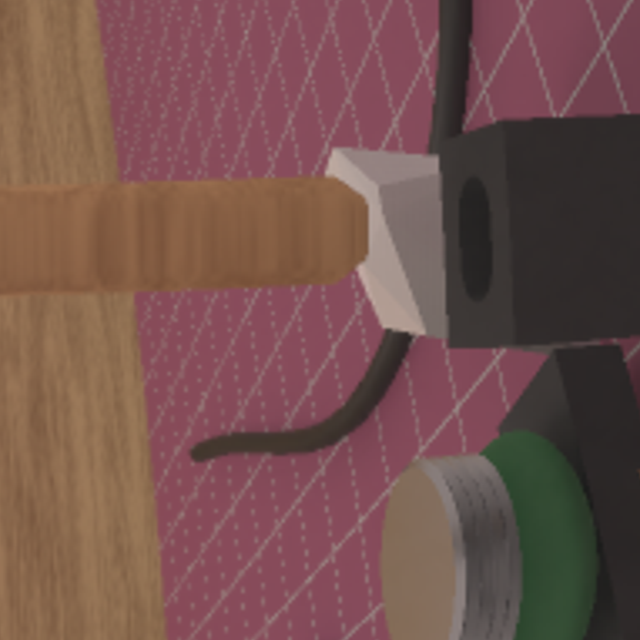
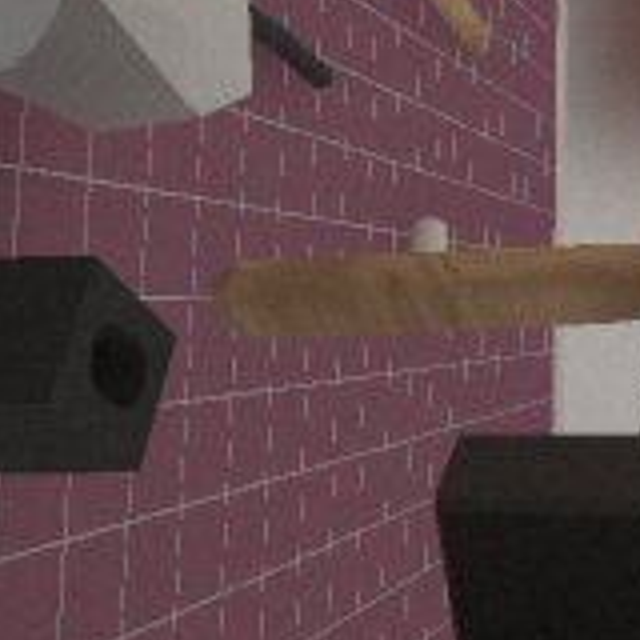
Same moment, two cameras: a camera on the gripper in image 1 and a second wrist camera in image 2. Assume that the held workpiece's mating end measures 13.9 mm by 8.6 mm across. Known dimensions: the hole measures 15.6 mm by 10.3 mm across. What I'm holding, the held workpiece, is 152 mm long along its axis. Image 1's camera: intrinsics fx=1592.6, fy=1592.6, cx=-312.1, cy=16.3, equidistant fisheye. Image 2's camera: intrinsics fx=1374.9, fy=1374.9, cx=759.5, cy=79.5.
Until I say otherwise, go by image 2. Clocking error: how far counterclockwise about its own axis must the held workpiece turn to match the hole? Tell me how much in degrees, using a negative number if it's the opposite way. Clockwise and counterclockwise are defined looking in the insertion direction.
7

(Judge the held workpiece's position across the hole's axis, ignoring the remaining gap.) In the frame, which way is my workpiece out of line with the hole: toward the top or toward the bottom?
top

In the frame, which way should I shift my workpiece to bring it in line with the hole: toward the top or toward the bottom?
bottom

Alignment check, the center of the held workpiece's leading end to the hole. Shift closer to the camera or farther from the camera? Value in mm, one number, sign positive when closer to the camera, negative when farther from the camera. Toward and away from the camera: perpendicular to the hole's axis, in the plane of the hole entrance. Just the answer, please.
7.2

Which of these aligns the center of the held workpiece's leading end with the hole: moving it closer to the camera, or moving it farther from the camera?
closer

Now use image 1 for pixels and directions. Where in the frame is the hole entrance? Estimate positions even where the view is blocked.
x=475, y=239

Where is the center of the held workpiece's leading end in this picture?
x=363, y=228

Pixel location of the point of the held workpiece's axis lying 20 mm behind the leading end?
x=214, y=234

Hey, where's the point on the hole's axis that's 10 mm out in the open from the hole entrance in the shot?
x=401, y=243

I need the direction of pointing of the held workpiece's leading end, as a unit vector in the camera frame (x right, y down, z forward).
[0.99, -0.02, -0.12]

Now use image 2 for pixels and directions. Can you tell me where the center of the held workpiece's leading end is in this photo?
x=221, y=301

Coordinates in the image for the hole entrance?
x=119, y=366

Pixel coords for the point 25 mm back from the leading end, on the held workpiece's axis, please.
x=388, y=293

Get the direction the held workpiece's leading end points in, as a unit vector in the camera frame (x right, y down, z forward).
[-1.00, 0.05, 0.04]

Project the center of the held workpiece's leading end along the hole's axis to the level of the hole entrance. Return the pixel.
x=148, y=302

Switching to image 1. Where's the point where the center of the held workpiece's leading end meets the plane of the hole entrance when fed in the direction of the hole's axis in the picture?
x=440, y=224
